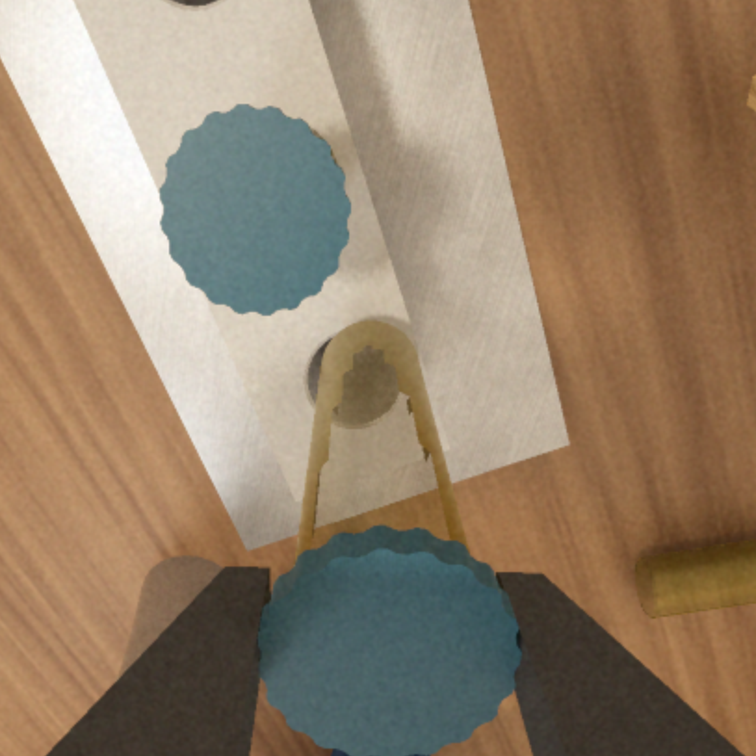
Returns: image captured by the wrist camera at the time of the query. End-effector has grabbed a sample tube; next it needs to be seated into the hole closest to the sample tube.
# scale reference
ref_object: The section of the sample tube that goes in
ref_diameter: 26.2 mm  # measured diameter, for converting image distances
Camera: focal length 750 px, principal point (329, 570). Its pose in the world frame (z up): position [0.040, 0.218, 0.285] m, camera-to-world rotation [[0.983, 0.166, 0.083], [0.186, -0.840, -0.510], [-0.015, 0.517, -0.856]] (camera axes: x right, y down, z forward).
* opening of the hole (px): (354, 380)
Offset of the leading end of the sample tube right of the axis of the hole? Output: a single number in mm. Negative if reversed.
4.4
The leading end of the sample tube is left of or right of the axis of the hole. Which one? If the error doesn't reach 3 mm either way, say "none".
right
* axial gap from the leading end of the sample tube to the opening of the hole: 10.4 mm
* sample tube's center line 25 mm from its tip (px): (371, 399)
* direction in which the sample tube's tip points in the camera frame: [0.03, -0.52, 0.86]
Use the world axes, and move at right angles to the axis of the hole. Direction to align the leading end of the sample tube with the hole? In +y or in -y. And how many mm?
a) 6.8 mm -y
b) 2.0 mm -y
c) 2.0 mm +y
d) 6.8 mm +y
a
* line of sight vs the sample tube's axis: 16°
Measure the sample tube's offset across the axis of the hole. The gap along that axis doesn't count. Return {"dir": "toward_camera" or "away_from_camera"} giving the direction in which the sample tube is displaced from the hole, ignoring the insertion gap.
{"dir": "toward_camera"}
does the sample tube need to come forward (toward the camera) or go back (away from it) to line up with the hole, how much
back, 5.8 mm
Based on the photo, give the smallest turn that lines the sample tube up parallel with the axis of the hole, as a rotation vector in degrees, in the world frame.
[0, 1, 0]
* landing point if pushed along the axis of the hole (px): (368, 359)
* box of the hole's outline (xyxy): [307, 332, 401, 426]
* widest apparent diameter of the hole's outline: 95 px
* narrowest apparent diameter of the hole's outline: 93 px
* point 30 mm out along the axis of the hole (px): (356, 417)
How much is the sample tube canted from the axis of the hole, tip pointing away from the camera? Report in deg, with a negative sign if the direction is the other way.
0
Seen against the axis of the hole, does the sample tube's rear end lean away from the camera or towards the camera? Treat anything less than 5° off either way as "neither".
neither
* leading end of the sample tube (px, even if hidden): (369, 369)
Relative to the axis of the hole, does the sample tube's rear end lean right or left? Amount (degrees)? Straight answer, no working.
left, 1°
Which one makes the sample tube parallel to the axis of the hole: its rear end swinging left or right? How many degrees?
right, 1°
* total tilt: 1°
